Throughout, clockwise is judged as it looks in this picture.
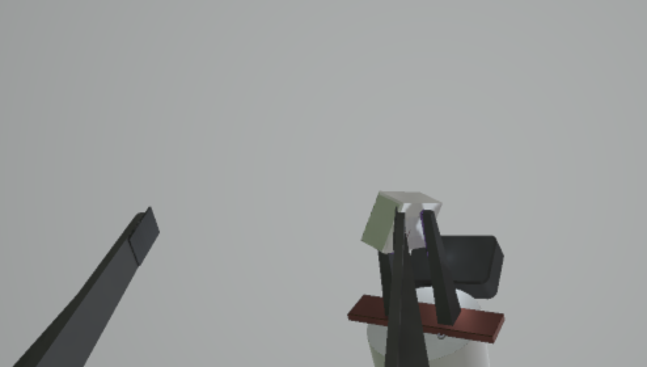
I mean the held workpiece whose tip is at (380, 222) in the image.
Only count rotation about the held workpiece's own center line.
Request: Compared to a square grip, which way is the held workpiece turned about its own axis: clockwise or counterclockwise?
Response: Clockwise
